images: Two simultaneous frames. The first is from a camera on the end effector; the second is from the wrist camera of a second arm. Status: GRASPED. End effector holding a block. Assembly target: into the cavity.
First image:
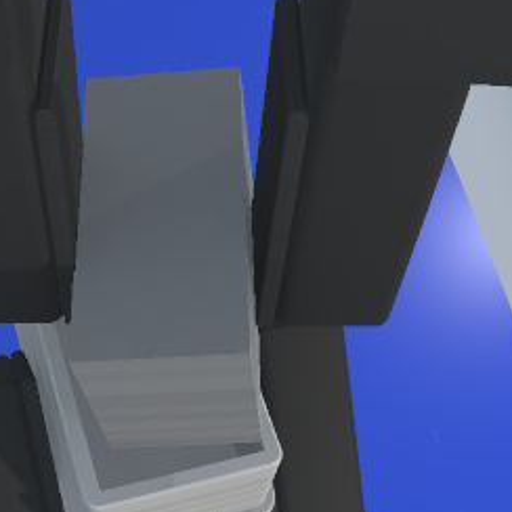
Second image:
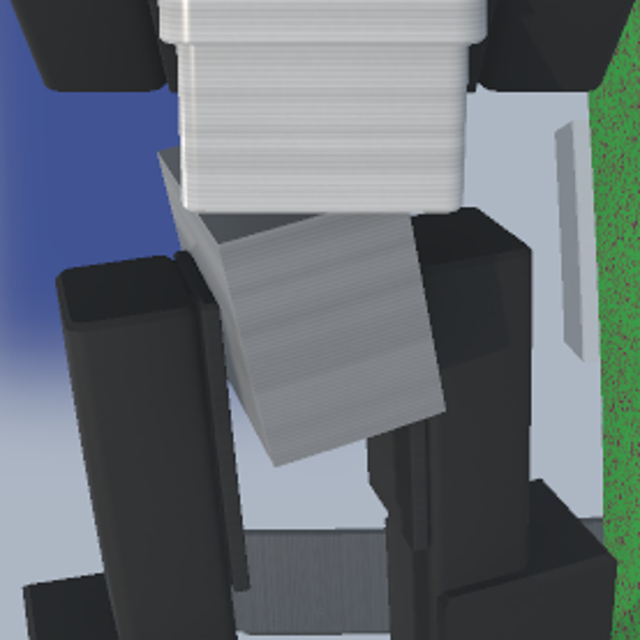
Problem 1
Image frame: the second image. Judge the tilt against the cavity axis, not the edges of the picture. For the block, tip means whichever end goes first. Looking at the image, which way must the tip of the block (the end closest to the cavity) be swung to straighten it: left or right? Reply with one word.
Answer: right
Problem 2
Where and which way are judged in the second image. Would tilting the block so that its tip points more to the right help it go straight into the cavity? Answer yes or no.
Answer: yes
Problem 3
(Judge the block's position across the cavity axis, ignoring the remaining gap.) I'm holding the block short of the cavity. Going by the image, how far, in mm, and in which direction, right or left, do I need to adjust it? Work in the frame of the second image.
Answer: 6.2 mm, right
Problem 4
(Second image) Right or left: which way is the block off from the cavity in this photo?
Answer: It's off to the left.
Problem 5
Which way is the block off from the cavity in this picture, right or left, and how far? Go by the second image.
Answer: Left, 6.2 mm
